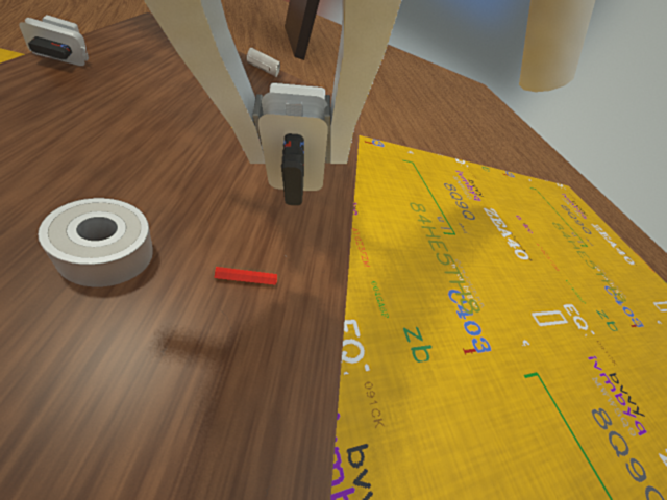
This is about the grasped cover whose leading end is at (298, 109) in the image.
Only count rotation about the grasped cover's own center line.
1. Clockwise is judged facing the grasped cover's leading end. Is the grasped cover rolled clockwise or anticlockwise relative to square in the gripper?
Anticlockwise
